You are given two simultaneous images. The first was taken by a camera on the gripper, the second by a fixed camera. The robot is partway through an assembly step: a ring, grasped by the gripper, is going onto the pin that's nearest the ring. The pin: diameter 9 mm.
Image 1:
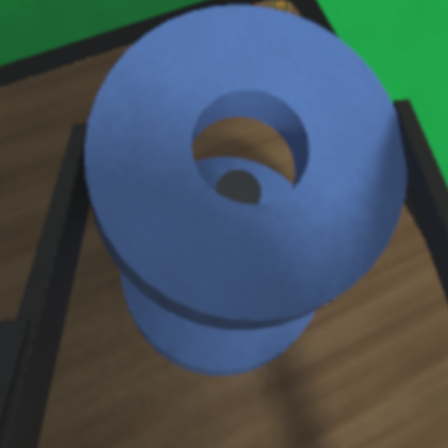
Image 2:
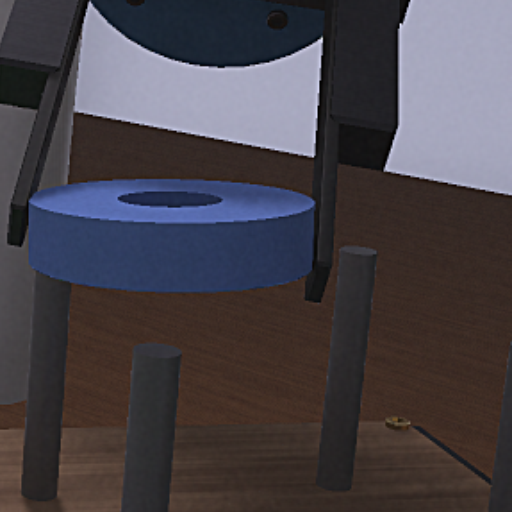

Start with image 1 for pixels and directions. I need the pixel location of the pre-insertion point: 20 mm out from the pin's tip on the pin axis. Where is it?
(246, 153)
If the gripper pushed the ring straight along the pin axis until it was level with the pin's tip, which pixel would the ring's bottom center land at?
(234, 198)
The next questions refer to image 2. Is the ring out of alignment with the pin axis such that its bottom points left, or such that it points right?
Right
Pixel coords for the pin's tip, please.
(157, 350)
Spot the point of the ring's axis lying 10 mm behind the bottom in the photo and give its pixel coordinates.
(169, 209)
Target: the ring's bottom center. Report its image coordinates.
(168, 262)
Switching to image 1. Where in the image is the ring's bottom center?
(240, 168)
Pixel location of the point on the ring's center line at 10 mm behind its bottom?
(249, 148)
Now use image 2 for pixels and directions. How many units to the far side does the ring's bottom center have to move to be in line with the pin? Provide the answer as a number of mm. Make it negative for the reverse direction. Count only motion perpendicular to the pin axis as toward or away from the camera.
-1
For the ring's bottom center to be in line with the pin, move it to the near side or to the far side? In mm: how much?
1 mm to the near side
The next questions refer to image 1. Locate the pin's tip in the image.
(238, 191)
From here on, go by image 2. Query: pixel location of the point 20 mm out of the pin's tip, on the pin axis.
(165, 245)
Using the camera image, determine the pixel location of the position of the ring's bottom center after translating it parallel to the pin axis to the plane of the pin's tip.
(161, 348)
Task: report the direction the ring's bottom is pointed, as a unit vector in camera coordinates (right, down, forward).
[0.01, 0.99, 0.16]
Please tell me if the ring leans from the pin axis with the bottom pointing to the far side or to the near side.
Near side
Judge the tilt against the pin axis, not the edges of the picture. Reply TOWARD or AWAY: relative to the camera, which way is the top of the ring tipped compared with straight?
AWAY
